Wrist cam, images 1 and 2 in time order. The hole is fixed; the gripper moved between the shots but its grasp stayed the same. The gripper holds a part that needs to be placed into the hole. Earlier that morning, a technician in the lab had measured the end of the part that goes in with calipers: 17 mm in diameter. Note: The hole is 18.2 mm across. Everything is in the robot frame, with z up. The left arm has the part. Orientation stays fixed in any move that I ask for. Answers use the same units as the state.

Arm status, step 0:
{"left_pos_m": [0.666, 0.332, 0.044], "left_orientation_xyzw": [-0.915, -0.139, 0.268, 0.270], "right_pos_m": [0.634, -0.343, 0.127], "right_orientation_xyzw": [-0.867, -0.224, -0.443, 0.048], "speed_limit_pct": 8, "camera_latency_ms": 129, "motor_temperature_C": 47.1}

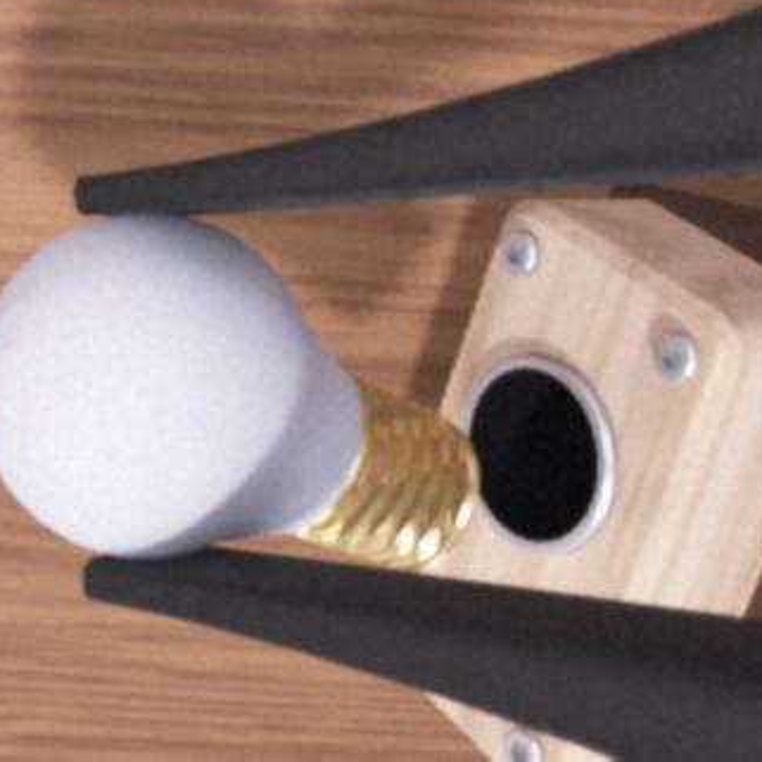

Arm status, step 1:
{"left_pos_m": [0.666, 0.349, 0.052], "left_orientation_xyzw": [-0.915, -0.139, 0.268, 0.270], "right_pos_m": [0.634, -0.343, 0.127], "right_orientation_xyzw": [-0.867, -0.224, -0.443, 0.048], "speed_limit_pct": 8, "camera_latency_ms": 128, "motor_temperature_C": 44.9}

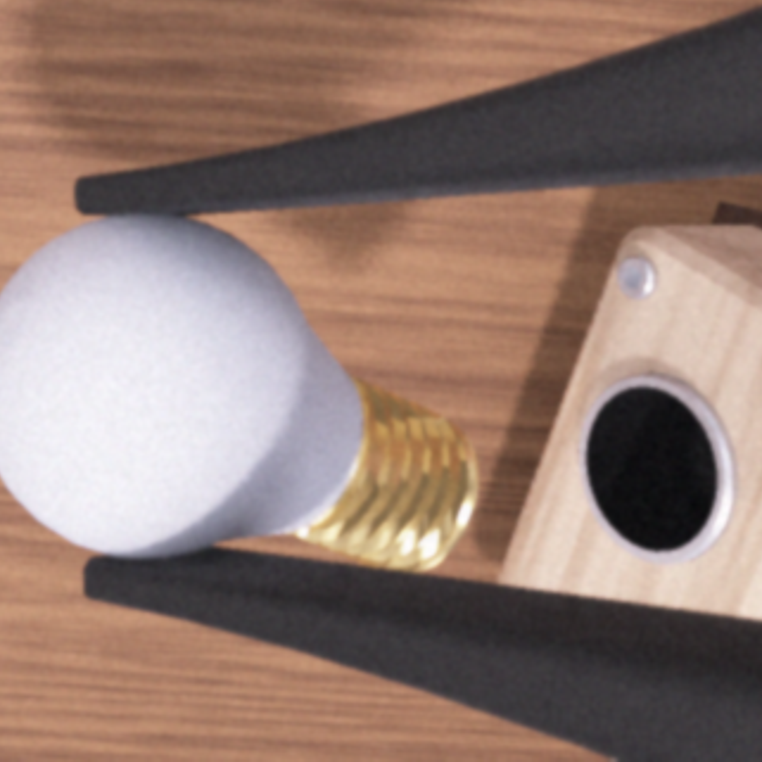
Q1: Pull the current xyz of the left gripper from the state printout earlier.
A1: [0.666, 0.349, 0.052]
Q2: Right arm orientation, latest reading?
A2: [-0.867, -0.224, -0.443, 0.048]
